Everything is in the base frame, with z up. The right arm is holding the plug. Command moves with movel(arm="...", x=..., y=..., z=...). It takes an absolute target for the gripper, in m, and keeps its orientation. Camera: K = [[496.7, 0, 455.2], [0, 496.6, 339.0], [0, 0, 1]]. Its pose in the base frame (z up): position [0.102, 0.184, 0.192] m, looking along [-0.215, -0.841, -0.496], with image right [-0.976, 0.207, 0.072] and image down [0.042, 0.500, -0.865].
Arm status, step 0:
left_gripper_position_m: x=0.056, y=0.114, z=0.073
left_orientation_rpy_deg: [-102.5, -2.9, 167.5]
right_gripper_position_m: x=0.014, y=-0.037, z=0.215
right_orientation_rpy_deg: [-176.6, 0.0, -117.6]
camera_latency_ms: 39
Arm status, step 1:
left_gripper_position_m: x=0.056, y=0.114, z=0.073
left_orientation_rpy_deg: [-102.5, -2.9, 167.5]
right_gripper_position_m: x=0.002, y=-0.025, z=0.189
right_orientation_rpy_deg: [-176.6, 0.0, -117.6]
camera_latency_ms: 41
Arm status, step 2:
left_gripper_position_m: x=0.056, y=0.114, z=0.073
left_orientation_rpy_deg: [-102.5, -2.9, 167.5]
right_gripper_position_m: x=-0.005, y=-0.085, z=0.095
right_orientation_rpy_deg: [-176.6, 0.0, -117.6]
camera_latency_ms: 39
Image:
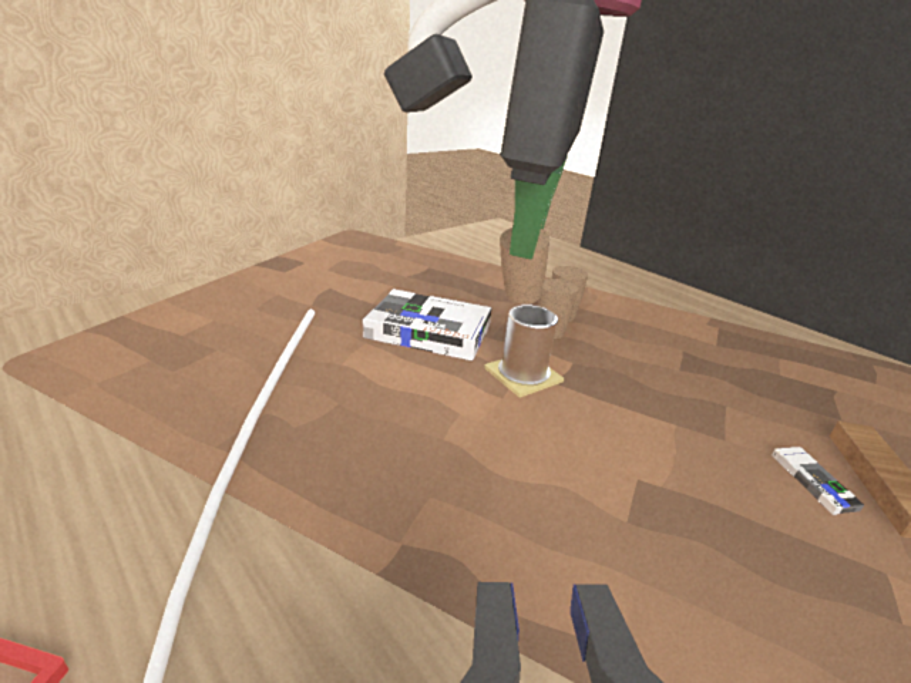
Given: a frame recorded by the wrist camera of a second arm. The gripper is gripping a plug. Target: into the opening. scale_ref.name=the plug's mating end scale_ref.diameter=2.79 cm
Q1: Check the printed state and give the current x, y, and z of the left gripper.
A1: x=0.056, y=0.114, z=0.073
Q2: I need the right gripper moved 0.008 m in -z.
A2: movel(arm="right", x=-0.005, y=-0.085, z=0.087)
